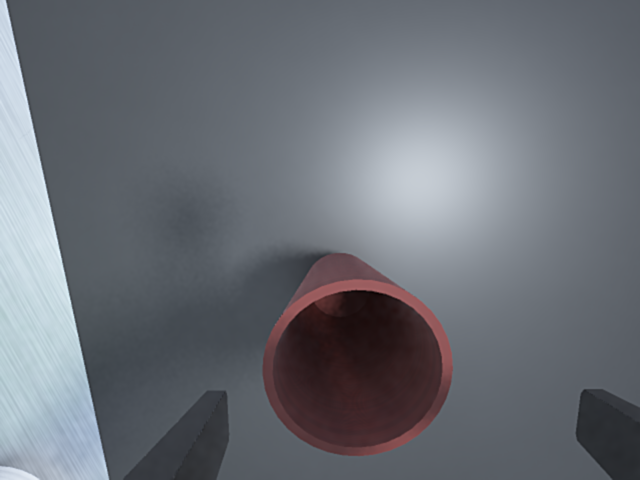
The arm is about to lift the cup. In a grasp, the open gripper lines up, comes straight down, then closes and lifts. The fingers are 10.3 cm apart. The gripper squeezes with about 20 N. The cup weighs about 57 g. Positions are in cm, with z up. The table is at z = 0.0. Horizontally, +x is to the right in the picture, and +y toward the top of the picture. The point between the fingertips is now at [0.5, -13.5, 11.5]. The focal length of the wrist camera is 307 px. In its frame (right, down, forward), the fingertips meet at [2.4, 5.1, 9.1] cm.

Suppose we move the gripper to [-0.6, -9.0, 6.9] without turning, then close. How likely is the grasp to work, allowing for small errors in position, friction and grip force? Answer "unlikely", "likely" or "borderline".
unlikely

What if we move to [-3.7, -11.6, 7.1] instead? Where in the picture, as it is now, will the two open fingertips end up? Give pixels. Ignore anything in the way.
[157, 301] and [398, 300]

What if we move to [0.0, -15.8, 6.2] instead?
[252, 379] and [469, 378]

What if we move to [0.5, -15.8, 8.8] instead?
[251, 418] and [513, 417]
